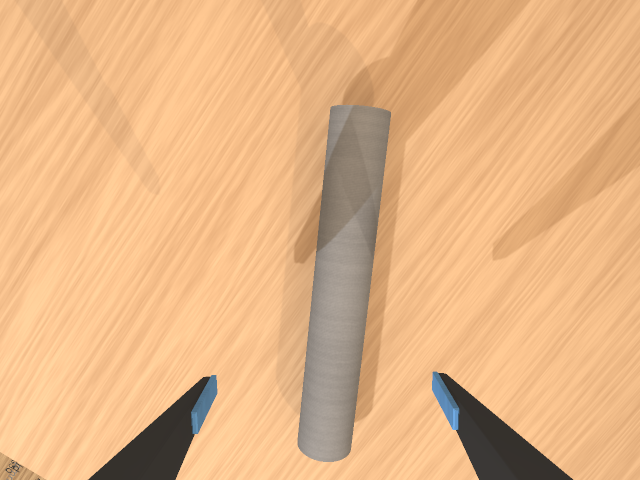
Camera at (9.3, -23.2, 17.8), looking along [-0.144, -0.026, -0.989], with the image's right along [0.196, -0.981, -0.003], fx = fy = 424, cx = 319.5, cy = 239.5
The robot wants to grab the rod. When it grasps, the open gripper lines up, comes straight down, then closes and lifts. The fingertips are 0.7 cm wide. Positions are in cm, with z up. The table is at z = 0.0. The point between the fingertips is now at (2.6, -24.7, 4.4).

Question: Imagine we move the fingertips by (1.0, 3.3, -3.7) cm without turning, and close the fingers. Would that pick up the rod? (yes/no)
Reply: no
